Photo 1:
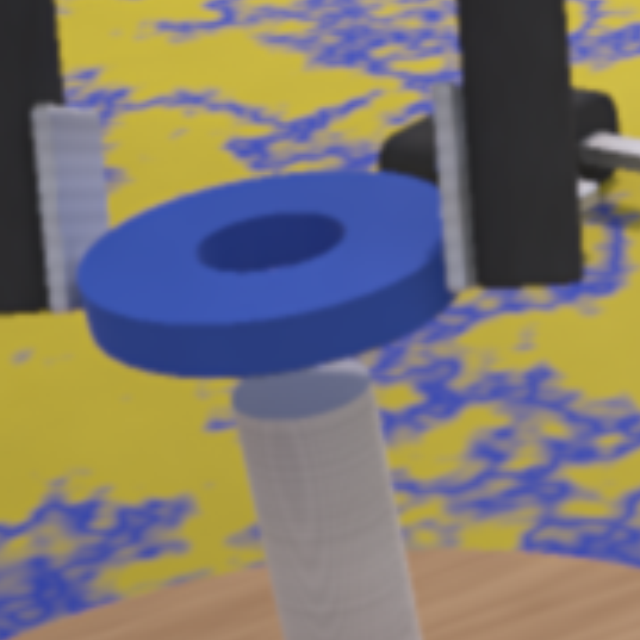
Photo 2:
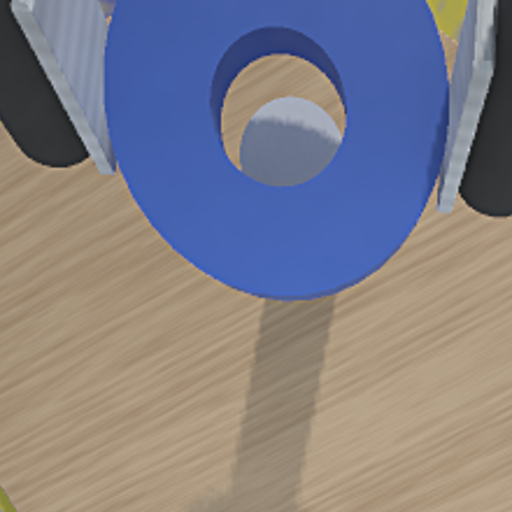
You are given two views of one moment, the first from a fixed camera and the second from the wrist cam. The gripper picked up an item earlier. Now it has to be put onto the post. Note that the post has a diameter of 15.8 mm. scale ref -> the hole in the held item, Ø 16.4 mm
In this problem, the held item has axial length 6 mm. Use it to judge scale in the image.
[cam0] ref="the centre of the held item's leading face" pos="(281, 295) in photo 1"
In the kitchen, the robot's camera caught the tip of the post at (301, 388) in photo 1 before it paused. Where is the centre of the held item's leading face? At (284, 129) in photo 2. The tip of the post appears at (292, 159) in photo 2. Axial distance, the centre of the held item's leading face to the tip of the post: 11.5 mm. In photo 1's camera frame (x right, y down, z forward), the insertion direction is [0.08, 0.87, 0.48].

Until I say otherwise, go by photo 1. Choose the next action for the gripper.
It's lined up and straight, so slide it straight on.
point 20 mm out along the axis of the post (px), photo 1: (267, 224)
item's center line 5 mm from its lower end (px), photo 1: (273, 254)
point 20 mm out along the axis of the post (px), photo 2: (276, 101)
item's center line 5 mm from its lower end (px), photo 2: (279, 114)
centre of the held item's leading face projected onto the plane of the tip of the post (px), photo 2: (292, 159)
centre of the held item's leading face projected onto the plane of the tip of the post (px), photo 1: (300, 388)
